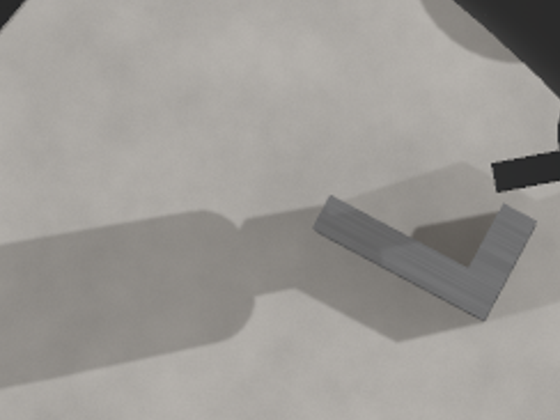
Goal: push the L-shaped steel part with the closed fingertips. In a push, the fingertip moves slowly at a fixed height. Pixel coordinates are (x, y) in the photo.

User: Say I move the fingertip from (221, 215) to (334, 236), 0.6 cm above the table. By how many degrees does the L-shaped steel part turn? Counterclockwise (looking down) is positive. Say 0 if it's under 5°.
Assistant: 0

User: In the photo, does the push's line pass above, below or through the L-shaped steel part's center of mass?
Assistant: Through it

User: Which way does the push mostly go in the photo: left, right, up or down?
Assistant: right
